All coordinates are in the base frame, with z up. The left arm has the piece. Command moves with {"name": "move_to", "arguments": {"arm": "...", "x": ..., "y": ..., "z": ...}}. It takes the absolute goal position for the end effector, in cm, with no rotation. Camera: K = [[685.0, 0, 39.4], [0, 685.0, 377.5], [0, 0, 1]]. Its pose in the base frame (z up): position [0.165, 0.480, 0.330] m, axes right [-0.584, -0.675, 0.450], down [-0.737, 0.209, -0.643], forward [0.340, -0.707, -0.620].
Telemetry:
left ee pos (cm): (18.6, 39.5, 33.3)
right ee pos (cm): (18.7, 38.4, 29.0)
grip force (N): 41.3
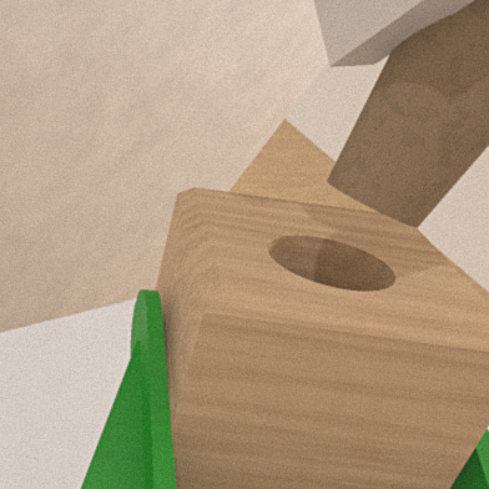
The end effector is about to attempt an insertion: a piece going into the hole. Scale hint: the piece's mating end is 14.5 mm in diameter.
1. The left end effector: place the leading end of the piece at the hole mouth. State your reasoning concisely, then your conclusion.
Now at (18.6, 39.5, 33.3)
Move by (-0.1, -0.3, -0.8)
x: 18.6 - 0.1 = 18.5
y: 39.5 - 0.3 = 39.2
z: 33.3 - 0.8 = 32.5
=> {"name": "move_to", "arguments": {"arm": "left", "x": 18.5, "y": 39.2, "z": 32.5}}
